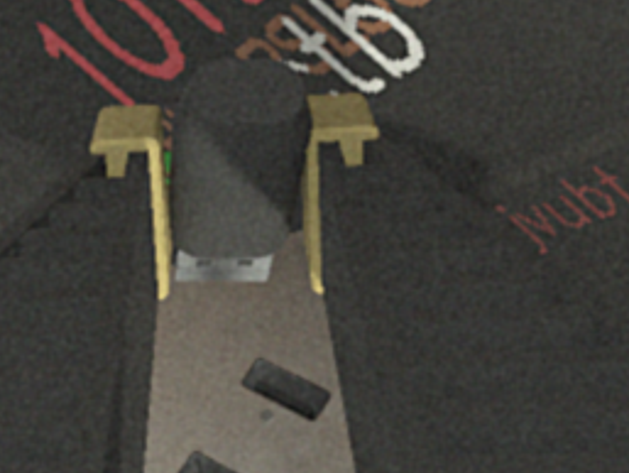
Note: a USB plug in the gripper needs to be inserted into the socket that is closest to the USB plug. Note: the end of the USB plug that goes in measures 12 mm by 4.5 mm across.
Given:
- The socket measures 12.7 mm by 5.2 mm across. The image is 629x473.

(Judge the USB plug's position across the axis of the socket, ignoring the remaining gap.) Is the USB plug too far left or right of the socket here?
left
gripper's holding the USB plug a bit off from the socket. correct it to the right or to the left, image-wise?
to the right
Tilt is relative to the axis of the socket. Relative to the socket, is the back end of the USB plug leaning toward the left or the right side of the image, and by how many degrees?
Toward the right side, 10 degrees
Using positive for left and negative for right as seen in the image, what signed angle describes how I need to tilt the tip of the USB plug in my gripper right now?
-10°
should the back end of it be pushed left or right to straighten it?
left
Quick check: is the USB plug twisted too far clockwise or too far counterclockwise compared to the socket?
counterclockwise
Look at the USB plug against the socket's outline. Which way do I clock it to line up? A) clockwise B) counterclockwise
A
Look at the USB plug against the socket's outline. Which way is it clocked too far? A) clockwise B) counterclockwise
B
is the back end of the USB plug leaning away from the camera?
no
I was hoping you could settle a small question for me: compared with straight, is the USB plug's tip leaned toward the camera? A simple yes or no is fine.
No
